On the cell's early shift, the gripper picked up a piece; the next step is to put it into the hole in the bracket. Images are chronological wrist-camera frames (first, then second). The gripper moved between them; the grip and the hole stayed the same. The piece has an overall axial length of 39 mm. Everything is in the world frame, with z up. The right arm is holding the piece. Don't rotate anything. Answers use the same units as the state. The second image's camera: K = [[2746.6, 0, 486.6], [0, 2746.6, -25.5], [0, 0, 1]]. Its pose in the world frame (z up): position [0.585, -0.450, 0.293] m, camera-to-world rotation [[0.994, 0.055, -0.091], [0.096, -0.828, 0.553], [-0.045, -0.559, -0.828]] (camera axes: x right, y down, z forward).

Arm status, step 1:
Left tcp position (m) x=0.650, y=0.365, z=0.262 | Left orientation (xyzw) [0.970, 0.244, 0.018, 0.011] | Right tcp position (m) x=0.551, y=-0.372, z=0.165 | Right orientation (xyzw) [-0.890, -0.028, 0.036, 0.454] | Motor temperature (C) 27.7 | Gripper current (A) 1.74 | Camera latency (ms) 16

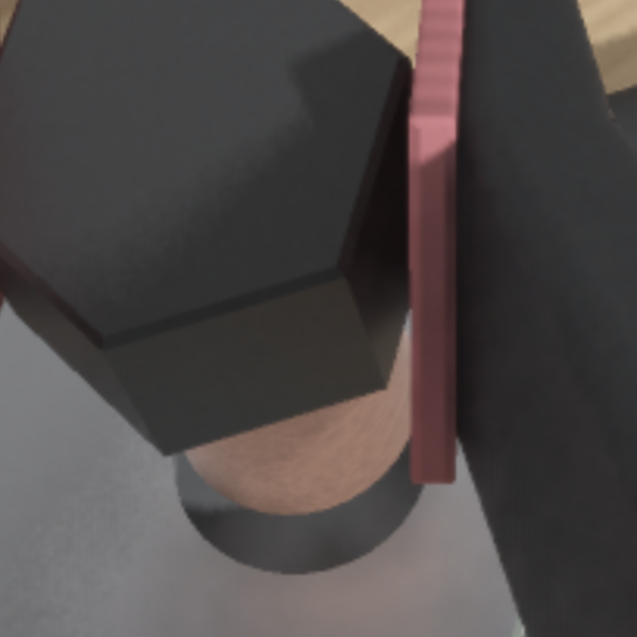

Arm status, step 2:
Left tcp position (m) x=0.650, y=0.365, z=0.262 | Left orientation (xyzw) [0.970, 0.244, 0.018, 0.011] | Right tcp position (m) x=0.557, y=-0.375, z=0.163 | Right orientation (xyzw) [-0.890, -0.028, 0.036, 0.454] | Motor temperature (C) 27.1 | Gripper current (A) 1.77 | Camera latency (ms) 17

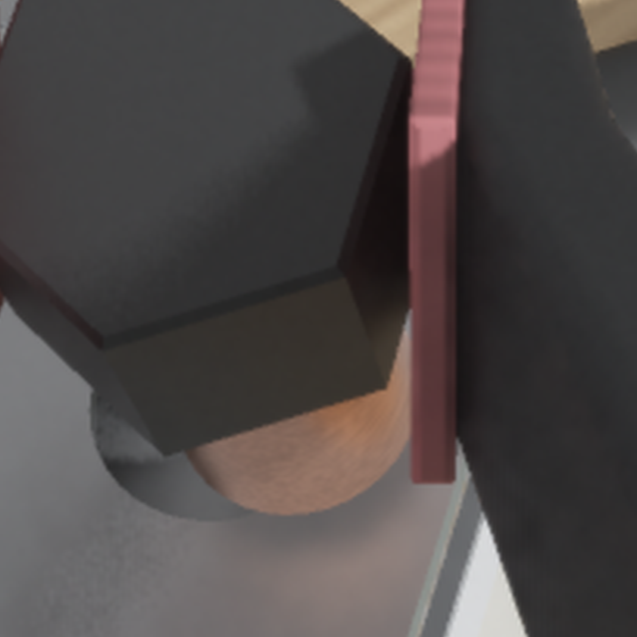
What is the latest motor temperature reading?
27.1 C
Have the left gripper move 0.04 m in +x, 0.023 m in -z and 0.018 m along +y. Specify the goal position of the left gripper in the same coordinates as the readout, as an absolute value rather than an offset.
x=0.690, y=0.383, z=0.239
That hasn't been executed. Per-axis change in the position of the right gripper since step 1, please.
x=0.006, y=-0.003, z=-0.002
